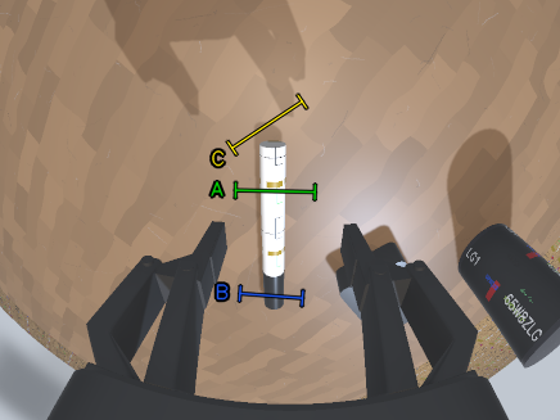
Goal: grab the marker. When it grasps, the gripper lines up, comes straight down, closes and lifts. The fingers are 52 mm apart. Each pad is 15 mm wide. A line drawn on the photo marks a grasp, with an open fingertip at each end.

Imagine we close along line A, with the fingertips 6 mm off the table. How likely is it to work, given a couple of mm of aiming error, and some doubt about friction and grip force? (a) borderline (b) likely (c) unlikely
b
